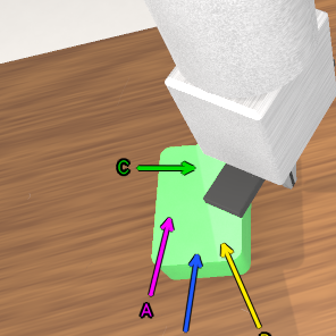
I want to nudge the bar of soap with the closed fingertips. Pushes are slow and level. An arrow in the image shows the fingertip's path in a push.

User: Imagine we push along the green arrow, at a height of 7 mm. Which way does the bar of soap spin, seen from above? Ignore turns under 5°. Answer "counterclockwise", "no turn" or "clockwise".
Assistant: clockwise
